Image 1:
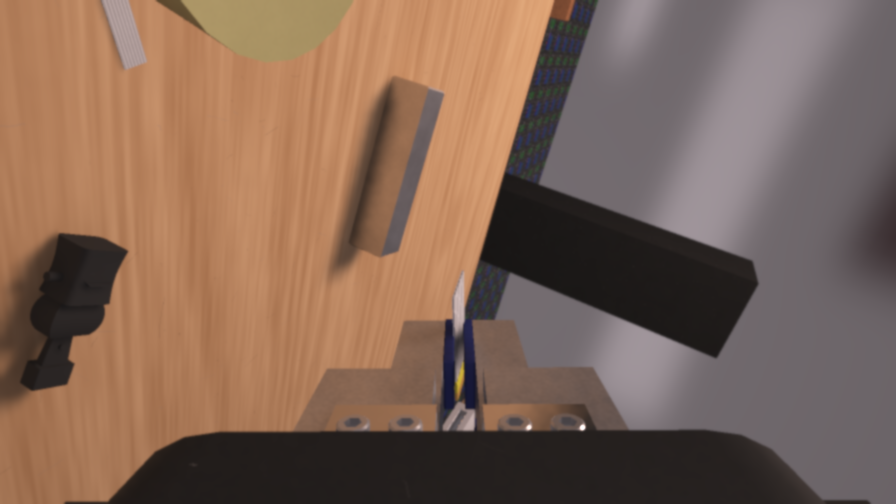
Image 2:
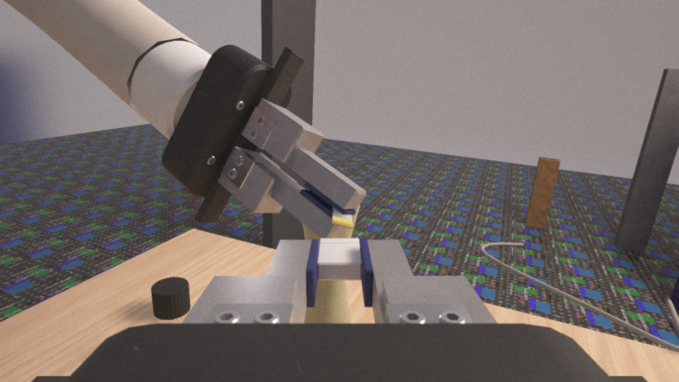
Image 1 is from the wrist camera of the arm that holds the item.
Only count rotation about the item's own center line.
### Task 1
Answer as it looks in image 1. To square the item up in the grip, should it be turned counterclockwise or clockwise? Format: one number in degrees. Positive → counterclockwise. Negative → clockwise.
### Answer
+15

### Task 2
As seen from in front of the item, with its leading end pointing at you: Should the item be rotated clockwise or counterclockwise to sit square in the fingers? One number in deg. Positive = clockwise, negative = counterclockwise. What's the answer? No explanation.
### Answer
+15

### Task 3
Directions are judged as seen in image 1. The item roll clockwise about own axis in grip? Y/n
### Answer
yes

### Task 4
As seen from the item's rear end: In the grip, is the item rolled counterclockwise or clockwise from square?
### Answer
clockwise

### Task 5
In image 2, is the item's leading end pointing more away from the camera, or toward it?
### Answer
toward
